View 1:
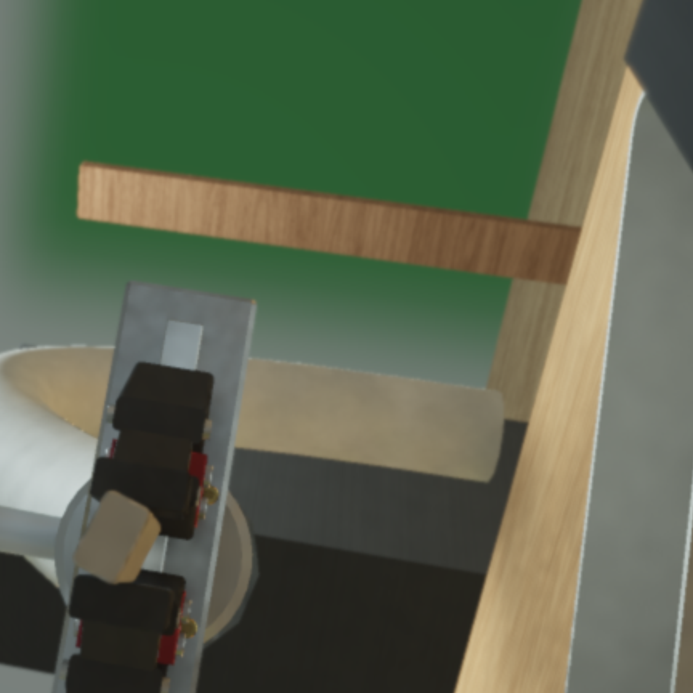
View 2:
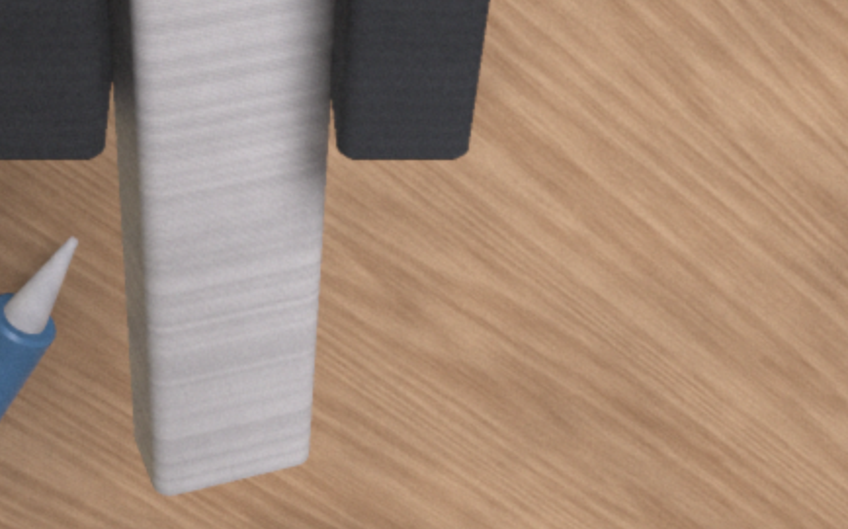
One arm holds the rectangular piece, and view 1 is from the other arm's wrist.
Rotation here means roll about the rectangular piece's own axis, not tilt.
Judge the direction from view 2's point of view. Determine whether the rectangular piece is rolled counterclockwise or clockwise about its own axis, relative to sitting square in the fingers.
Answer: Counterclockwise
